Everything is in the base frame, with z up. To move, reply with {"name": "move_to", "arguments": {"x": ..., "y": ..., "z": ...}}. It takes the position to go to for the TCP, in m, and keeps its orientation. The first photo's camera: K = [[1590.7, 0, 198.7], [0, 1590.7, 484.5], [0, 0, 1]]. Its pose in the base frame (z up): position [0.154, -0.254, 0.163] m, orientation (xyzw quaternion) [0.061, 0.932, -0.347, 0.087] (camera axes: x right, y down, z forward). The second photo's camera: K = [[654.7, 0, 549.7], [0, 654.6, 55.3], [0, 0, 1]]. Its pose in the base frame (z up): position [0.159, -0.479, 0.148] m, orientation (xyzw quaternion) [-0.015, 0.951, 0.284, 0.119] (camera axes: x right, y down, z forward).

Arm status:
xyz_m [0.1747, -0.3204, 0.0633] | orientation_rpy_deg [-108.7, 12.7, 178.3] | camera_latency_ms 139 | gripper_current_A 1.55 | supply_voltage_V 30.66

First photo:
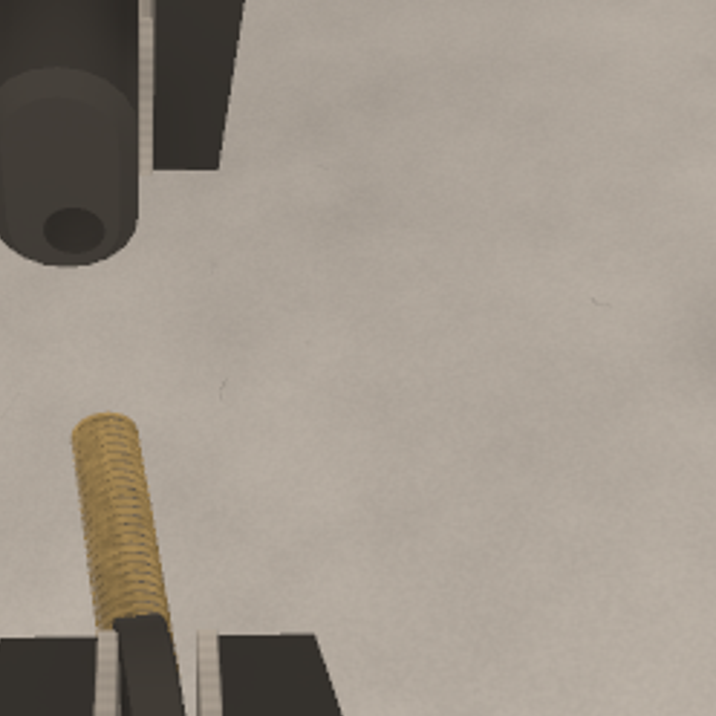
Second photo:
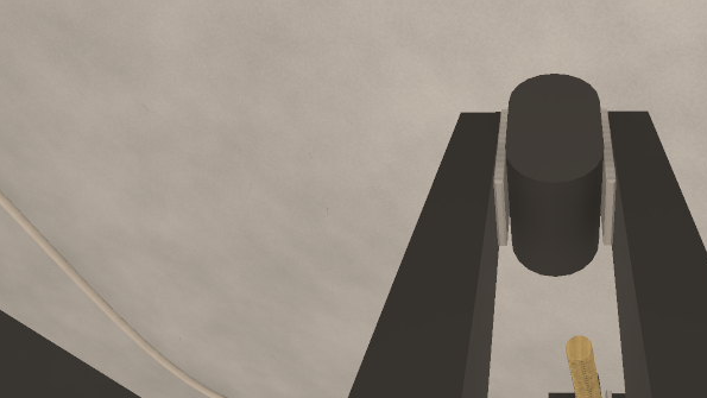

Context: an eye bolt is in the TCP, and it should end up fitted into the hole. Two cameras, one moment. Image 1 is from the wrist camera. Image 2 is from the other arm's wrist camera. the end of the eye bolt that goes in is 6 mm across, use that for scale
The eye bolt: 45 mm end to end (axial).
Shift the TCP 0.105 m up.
{"name": "move_to", "arguments": {"x": 0.1747, "y": -0.3204, "z": 0.1683}}
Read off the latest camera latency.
139 ms
